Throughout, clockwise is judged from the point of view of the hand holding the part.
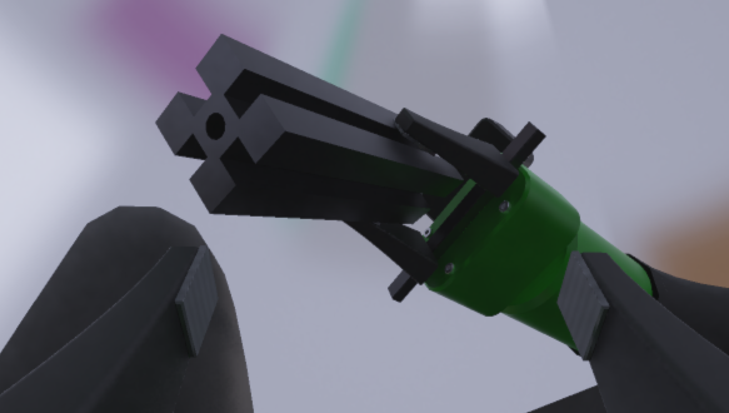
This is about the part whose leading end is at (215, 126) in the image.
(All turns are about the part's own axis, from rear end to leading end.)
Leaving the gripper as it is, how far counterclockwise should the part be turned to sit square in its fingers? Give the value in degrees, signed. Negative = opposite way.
-11

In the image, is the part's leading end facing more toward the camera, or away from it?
Toward

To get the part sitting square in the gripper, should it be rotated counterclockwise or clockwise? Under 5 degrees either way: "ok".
Clockwise
